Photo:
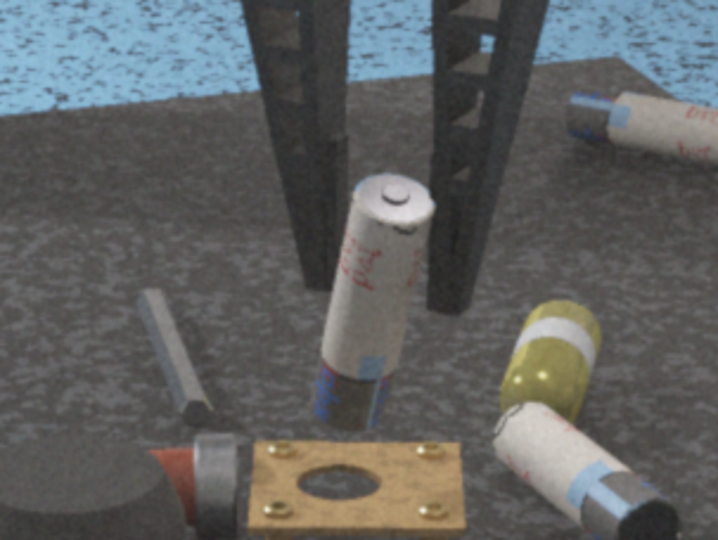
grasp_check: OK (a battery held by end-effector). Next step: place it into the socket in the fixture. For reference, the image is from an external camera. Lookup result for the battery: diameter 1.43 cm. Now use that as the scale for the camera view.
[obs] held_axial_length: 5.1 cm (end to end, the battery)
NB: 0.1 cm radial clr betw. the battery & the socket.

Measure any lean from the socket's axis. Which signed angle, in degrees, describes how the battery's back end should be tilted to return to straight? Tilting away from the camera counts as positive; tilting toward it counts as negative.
+19°
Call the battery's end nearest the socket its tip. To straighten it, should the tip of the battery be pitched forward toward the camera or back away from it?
The tip should be pitched forward toward the camera.
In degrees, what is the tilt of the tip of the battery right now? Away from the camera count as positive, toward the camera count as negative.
+19°
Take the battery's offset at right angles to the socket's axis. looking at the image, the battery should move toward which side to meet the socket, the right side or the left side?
the left side
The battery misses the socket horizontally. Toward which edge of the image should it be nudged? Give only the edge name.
left
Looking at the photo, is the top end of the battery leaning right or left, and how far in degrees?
Right, 9°
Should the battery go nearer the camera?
Yes
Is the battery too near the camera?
No
